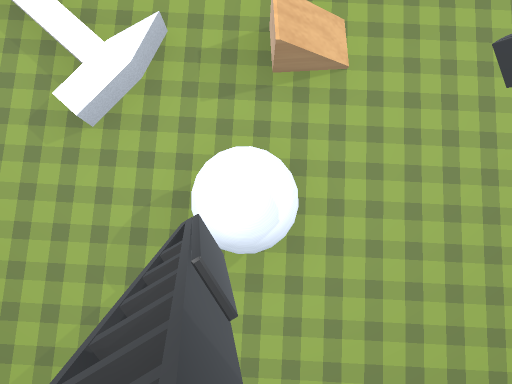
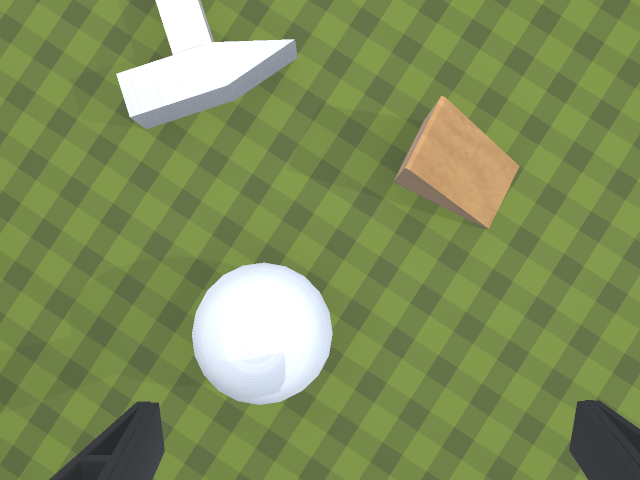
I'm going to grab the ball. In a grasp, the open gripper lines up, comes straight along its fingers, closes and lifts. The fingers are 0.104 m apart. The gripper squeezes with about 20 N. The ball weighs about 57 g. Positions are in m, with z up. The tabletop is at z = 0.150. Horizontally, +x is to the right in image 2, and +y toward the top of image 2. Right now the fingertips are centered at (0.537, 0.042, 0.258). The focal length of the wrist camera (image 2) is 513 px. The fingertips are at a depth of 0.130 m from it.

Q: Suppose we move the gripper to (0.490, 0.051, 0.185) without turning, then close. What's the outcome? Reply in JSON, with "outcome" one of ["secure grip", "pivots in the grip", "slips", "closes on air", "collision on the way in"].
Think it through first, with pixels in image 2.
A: Open fingertips: (103, 342) and (364, 341)
Their height above the table: 0.035 m
Way in: clear.
The fingers overlap it by 0.021 m from their tips.
Width at the pads: 0.053 m
Once gripped, the pads press on it about 20° from head-on.
Weight: about 57 g
Center of mass: (263, 332)
The pads can hold that.
Answer: {"outcome": "secure grip"}

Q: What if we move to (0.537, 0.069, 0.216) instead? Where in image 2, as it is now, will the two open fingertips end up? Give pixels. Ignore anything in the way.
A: (202, 305) and (511, 304)

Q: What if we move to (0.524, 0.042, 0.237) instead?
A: (141, 400) and (493, 399)

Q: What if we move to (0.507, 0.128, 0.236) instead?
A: (91, 116) and (432, 113)

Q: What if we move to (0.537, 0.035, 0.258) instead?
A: (162, 450) and (572, 449)

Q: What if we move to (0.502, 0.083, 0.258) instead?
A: (29, 263) and (431, 261)
